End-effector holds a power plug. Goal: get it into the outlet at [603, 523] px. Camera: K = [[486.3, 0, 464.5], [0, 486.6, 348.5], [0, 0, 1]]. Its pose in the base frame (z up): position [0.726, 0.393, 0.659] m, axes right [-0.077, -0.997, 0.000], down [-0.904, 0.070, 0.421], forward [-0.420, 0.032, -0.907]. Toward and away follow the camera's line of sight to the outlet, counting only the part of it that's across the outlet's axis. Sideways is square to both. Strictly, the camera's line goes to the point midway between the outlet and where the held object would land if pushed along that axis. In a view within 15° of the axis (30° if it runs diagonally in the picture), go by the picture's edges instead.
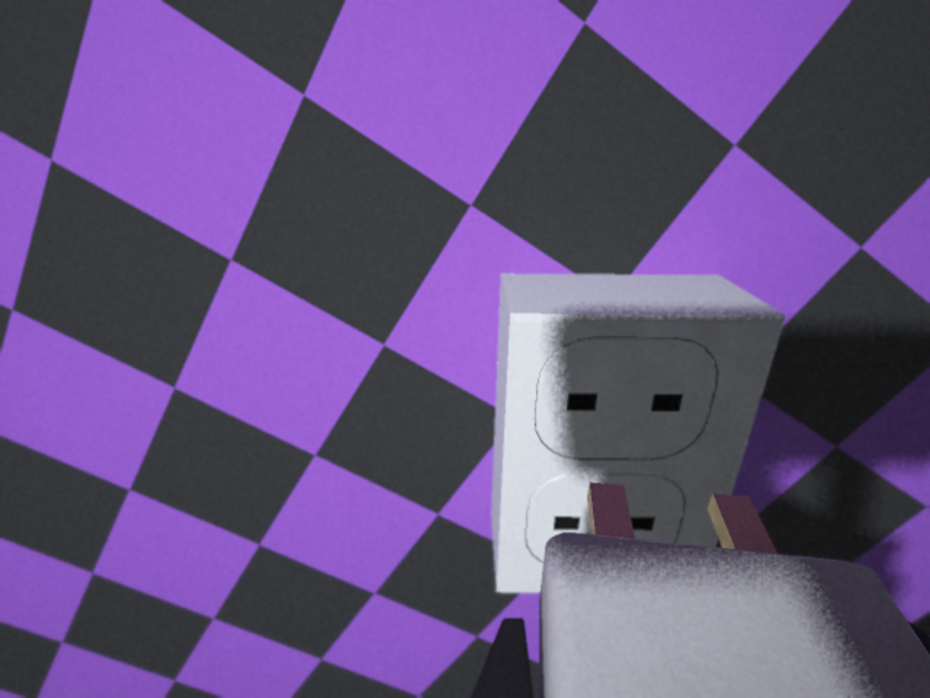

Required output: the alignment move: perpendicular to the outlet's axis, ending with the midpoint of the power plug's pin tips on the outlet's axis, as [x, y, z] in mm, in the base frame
[-44.1, -0.1, 0.0]

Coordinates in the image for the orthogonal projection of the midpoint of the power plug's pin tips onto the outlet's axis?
(646, 647)

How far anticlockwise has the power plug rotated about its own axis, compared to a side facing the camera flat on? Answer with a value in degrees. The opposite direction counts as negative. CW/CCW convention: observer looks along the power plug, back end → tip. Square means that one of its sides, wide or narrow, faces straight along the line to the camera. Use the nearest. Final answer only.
-22

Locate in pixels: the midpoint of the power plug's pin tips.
(665, 495)

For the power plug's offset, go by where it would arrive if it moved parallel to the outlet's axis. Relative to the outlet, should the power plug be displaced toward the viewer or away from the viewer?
Away from the viewer

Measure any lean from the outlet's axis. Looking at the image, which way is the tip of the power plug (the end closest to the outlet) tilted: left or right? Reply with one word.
right

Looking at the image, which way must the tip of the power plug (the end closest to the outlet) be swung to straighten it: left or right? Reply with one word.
left

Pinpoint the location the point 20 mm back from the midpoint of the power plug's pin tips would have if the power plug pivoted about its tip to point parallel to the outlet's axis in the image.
(715, 587)

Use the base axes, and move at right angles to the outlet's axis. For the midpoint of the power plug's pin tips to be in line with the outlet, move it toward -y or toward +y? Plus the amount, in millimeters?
-y, 0.1 mm

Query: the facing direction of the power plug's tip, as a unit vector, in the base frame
[0.07, -0.14, -0.99]

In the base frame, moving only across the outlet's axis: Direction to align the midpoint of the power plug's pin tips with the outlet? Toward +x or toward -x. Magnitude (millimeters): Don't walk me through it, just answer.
-x, 44.1 mm

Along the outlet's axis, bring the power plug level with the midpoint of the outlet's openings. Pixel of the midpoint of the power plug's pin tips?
(610, 394)

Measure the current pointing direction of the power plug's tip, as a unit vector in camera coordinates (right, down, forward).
[0.14, -0.49, 0.86]

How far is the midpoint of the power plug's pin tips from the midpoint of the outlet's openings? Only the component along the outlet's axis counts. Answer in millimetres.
37.4 mm

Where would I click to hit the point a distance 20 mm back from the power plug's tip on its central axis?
(694, 593)

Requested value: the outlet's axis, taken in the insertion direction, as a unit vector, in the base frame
[0.00, 0.00, -1.00]
